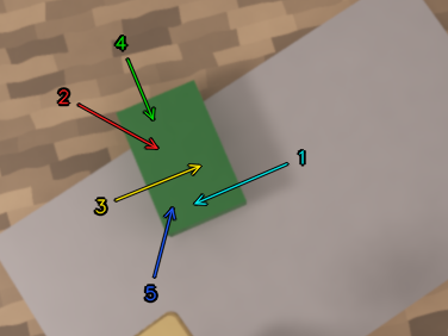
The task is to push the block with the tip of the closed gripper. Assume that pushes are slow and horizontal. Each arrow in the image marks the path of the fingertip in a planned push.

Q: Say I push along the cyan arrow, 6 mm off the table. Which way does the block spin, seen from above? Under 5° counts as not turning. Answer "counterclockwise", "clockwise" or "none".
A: clockwise
